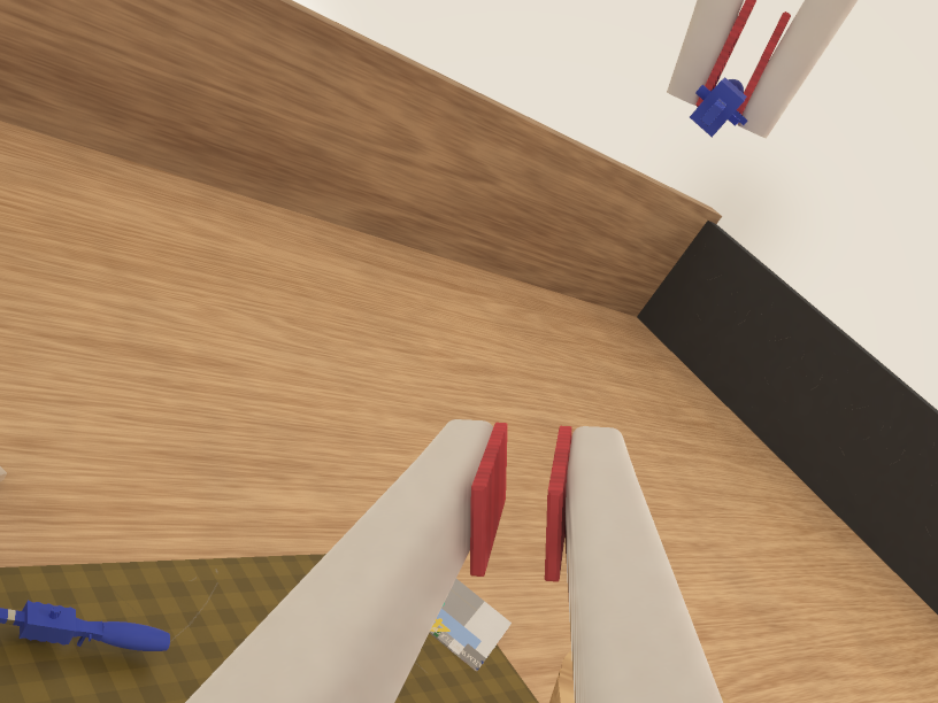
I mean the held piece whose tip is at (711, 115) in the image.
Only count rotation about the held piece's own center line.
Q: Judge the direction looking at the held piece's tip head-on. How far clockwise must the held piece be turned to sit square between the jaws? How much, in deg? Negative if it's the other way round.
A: -16
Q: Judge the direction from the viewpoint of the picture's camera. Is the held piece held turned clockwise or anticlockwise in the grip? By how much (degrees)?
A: 16° clockwise
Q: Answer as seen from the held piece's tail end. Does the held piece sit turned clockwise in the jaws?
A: no
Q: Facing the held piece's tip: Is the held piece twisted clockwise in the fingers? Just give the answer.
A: yes
